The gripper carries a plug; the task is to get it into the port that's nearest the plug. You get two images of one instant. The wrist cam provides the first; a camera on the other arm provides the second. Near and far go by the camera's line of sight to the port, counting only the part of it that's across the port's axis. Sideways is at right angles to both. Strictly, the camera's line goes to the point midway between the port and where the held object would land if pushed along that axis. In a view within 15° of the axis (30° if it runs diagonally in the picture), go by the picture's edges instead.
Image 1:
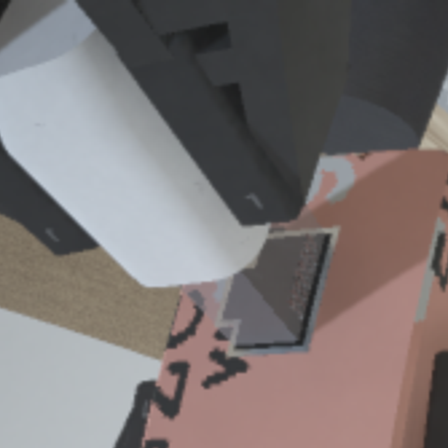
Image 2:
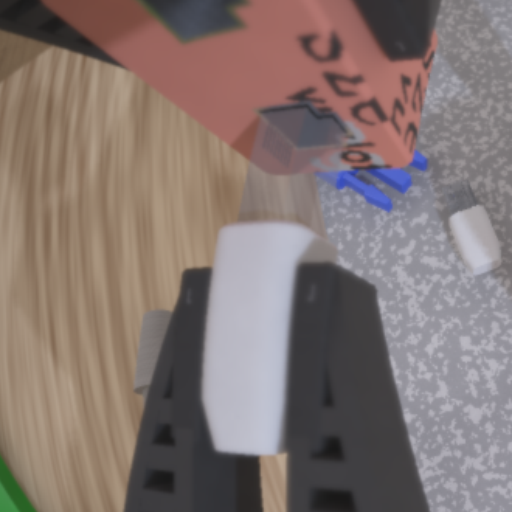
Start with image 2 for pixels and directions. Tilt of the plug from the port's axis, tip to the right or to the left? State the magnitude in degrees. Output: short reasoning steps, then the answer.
Tip at [302, 128]
30 mm back along its center line: [267, 358]
If it were straight, that would be at [267, 358]
The difference has a component of 0.0 px to the right
At about 7.69 px/mm, that's 0.0 / 7.69 = 0.0 mm
Its tail end leans asin(0.0 / 30) = 0° that way
Answer: 0 degrees
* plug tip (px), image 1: [280, 289]
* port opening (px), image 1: [282, 290]
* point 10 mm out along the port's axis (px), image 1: [241, 235]
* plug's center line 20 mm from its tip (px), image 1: [190, 170]
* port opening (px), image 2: [302, 127]
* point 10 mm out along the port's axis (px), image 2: [286, 198]
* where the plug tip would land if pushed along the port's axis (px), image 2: [303, 127]
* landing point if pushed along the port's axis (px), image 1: [281, 290]
